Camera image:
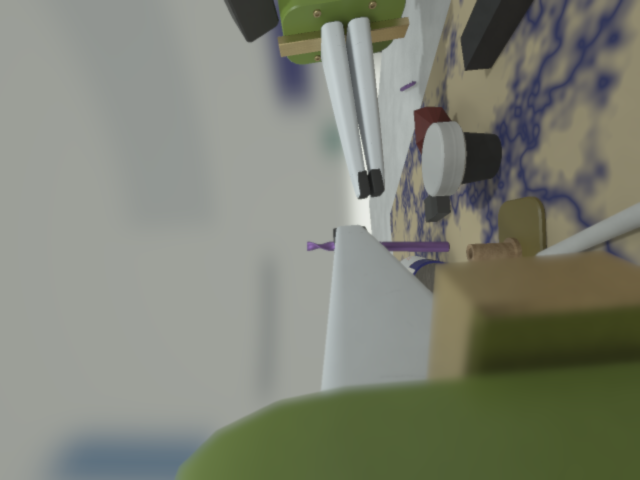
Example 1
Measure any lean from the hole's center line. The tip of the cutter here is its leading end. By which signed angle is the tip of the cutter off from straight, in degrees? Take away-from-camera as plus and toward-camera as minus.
-7°
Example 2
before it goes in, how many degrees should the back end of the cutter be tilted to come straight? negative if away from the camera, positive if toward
+7°
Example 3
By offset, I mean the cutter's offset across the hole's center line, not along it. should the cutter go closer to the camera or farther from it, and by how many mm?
farther from the camera, 6.4 mm
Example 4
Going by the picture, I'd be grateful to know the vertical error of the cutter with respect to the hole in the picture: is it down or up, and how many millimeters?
Up, 3.2 mm
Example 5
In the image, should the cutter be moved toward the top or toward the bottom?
Bottom
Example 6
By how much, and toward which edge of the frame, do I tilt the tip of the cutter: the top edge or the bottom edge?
3° toward the top edge
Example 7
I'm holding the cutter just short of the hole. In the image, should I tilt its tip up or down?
Up
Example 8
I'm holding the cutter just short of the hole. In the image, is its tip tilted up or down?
Down
